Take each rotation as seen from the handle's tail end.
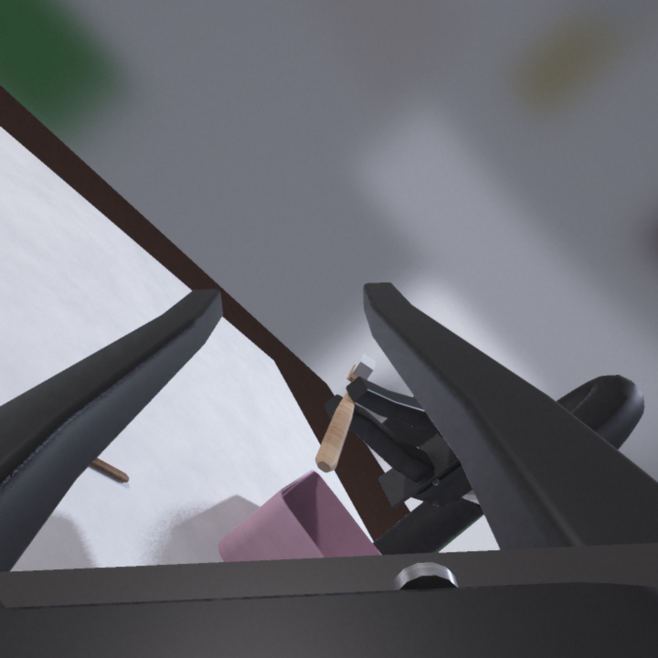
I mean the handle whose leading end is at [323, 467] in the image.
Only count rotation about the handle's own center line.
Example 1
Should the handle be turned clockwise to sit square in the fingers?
No

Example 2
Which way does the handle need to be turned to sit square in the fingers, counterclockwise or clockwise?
Counterclockwise
